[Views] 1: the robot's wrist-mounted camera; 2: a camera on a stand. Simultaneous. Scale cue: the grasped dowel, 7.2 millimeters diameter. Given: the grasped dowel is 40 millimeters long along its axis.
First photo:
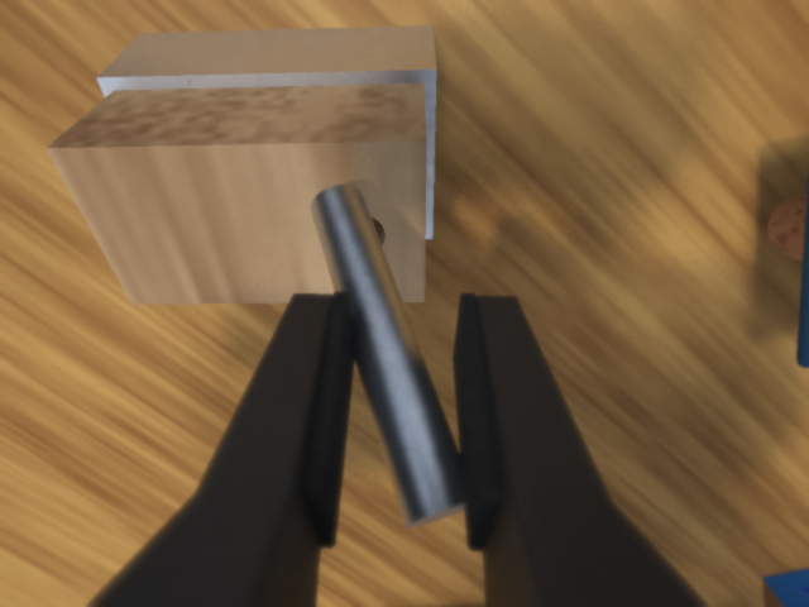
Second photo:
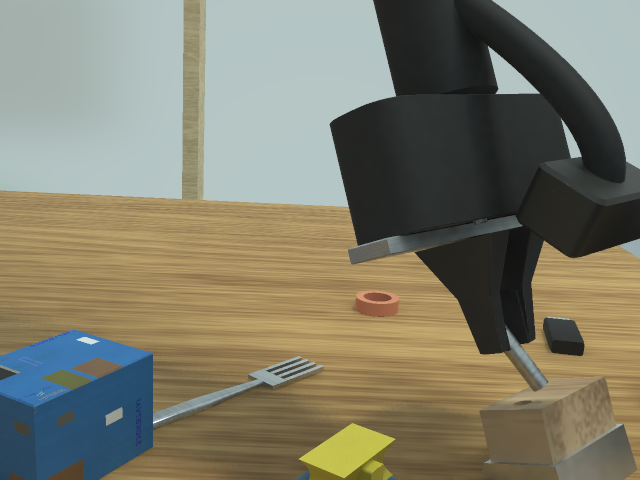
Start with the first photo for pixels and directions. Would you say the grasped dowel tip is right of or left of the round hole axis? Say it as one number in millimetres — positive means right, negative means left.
-3.8

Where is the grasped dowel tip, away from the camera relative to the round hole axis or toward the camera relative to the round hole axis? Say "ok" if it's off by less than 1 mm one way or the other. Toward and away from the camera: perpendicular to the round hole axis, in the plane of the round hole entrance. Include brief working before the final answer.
The first photo: tip at (337, 205), round hole at (359, 235)
The second photo: tip at (540, 386), round hole at (522, 403)
Let g be the gap along the axis, d the offset away from the first photo's camera, and s the offset to the right in the first photo
s ≈ -3.8 mm
In the first photo it looks -3.6 mm out along the axis: 0.59 g + 0.81 d + 0.03 s = -3.6
In the second photo it looks 5.3 mm out along the axis: 0.98 g + 0.15 d - 0.14 s = 5.3
Solving: g = 6.2 mm, d = -8.8 mm
Final answer: Toward

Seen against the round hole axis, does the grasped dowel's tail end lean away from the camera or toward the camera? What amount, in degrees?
Away, 12 degrees

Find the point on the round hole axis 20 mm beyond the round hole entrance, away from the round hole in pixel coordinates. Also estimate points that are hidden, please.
(347, 328)

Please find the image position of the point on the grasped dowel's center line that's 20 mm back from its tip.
(380, 333)

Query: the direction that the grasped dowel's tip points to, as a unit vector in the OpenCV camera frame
[-0.30, -0.82, 0.48]

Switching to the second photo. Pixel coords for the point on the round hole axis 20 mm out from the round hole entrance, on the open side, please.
(511, 354)

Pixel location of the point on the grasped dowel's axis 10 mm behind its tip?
(525, 365)

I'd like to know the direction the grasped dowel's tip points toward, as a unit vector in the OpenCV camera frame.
[0.60, 0.80, -0.04]

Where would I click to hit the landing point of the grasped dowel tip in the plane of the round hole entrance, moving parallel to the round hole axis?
(544, 401)

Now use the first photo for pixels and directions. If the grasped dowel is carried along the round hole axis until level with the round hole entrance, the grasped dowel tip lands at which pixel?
(342, 181)

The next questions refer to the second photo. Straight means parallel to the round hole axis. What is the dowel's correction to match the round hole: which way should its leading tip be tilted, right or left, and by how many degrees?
Left, 24 degrees

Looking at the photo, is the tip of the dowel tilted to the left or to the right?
To the right.
